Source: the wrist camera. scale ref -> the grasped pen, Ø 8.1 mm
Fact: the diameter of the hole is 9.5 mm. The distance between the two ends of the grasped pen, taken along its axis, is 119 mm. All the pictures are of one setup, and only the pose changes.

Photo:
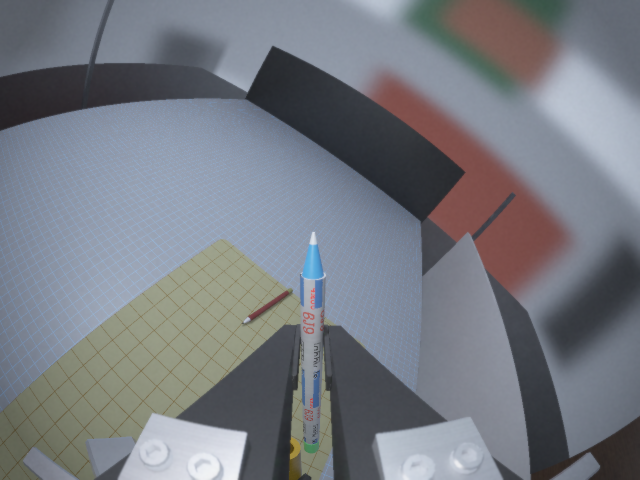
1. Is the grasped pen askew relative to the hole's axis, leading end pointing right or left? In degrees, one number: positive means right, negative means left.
0
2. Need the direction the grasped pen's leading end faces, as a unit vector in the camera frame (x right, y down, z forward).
[-0.02, 0.96, 0.27]

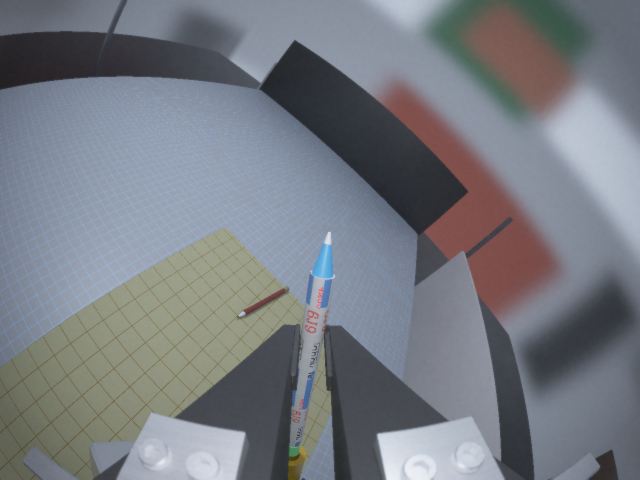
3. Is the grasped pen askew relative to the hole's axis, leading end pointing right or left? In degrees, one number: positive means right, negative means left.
0
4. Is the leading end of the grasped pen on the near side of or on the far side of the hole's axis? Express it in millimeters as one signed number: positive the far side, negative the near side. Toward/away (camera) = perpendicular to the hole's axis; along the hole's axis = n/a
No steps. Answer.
-0.1
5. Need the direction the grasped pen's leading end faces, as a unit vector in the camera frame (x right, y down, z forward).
[-0.15, 0.96, 0.23]

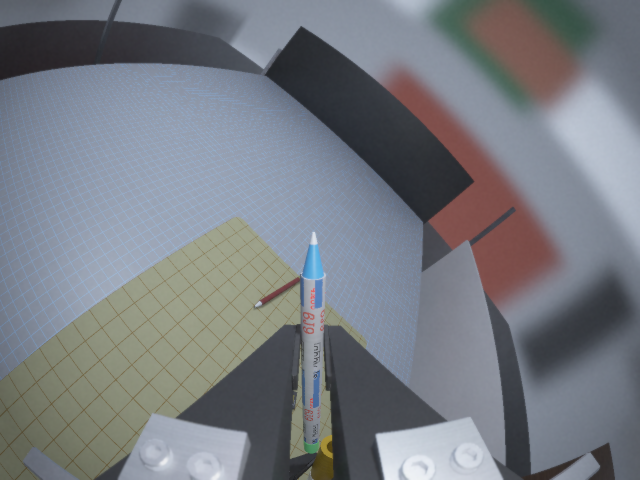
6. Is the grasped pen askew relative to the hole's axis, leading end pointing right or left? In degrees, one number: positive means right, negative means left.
8
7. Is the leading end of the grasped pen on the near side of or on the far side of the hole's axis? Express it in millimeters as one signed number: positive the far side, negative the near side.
-6.5
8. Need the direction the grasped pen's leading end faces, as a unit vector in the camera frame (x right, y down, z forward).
[-0.02, 0.96, 0.27]

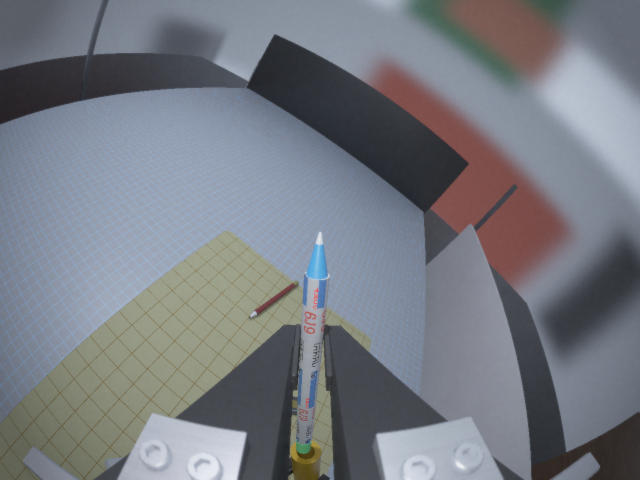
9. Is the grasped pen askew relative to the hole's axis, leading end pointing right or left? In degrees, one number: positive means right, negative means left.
-3
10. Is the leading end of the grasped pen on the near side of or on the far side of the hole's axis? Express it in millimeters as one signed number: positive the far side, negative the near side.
1.3
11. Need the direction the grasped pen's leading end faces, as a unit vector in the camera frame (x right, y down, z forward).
[-0.08, 0.96, 0.27]

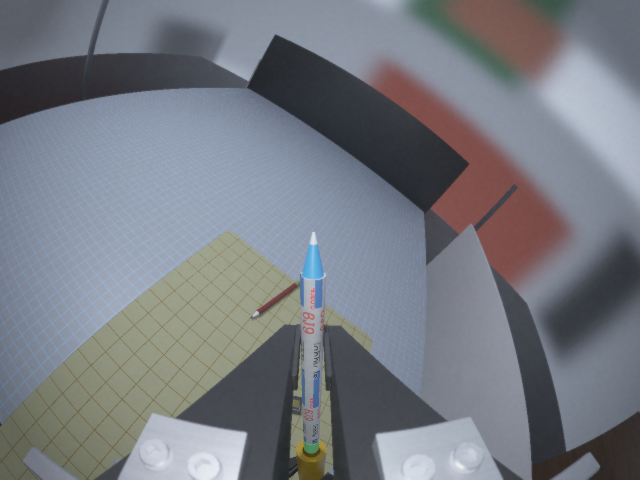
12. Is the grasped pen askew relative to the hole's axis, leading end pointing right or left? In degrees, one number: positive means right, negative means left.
0
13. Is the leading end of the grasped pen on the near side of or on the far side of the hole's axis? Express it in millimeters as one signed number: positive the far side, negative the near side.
0.0
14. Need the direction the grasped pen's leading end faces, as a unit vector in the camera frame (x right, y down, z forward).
[-0.02, 0.96, 0.27]

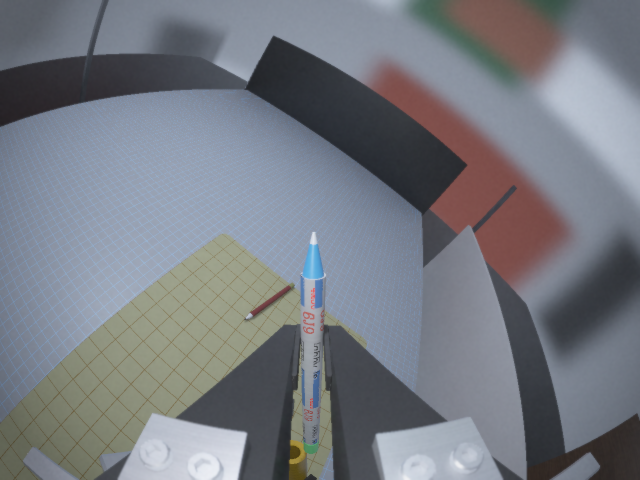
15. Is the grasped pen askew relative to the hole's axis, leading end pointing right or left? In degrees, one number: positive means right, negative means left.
0
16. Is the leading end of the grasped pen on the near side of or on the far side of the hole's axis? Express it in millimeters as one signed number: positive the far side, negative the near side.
-1.7
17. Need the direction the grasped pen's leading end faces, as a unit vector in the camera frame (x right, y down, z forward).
[-0.03, 0.96, 0.27]

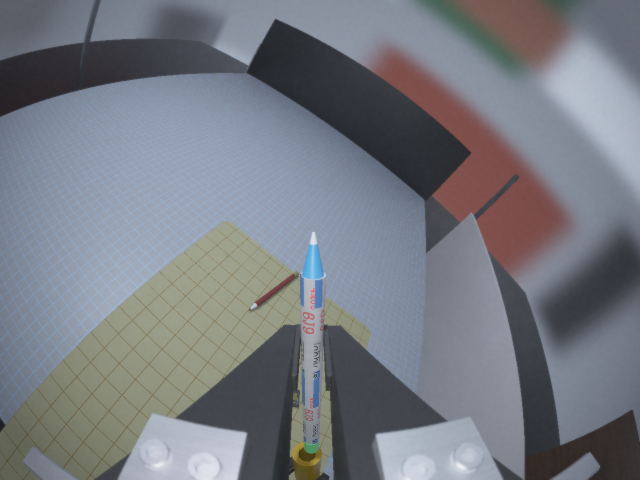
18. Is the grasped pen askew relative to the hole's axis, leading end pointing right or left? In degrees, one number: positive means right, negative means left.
0
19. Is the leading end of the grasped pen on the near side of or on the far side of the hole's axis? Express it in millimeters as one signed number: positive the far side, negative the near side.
0.7
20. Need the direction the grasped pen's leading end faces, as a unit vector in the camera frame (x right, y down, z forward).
[-0.02, 0.96, 0.27]

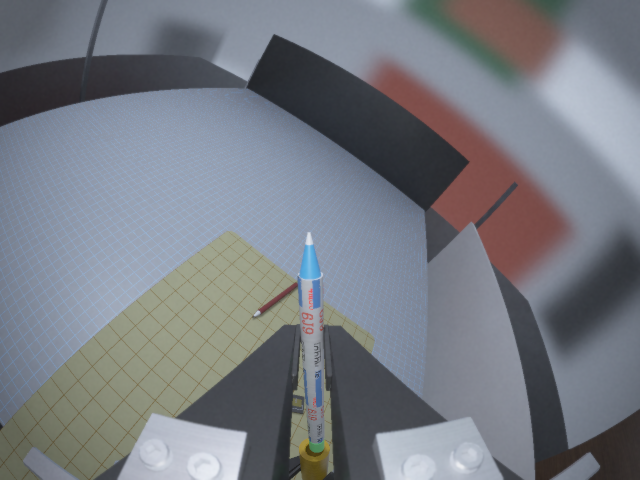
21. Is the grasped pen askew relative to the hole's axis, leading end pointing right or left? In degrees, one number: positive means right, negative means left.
2
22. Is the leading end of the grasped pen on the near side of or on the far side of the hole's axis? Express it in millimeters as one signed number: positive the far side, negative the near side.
0.8
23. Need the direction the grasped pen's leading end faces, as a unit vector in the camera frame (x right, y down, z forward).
[0.01, 0.96, 0.28]
